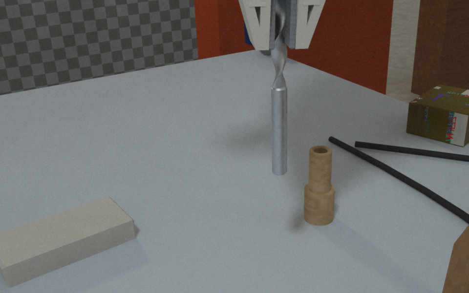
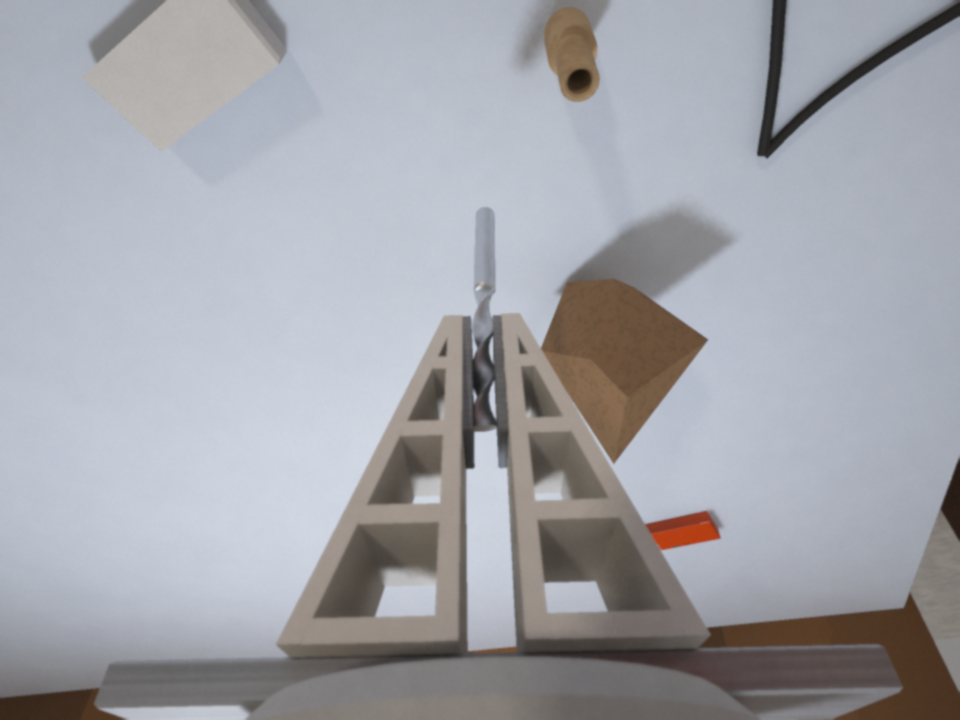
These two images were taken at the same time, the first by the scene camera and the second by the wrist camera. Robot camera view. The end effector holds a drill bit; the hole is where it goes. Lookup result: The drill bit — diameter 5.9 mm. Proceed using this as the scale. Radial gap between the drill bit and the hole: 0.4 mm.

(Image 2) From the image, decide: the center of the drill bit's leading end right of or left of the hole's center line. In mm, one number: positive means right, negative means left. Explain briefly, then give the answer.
Leading end at (485, 213), hole at (579, 82)
Gap along the axis ≈ 8.5 mm
Pushed straight in, it lands at (485, 198)
Its miss has a component of 104.4 px left
Scale that way ≈ 3.42 px/mm
Offset = 104.4 / 3.42 = 30.5 mm
So: -30.5
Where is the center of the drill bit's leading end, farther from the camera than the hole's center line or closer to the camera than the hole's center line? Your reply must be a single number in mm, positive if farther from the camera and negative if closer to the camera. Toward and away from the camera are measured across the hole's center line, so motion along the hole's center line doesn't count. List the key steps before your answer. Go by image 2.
Image 2: leading end at (485, 213), hole at (579, 82)
Image 1: leading end at (279, 172), hole at (320, 149)
Let g be the gap along the axis, d the offset away from image 2's camera, and s the offset to the right in image 2
s ≈ -30.5 mm
In image 2 it looks 25.3 mm out along the axis: 0.4 g + 0.89 d + 0.21 s = 25.3
In image 1 it looks -9.6 mm out along the axis: 0.91 g - 0.39 d + 0.16 s = -9.6
Solving: g = 8.5 mm, d = 31.8 mm
So: 31.8
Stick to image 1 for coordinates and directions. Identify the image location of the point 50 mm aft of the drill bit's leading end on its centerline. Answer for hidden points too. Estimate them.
(279, 48)
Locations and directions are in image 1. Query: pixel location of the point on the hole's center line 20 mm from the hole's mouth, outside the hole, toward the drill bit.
(321, 109)
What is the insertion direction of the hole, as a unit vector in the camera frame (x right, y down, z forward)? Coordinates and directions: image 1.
[0.04, 0.91, 0.42]
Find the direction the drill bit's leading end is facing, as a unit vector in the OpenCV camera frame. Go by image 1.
[0.04, 0.91, 0.42]
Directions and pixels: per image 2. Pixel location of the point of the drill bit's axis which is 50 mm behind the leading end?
(484, 329)
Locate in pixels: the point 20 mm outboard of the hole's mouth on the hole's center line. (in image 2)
(588, 116)
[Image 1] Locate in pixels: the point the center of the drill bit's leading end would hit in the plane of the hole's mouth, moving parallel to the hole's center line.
(279, 191)
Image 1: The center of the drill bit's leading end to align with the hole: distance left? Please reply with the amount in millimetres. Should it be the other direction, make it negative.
-17.5
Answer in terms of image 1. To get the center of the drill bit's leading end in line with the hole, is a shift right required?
yes
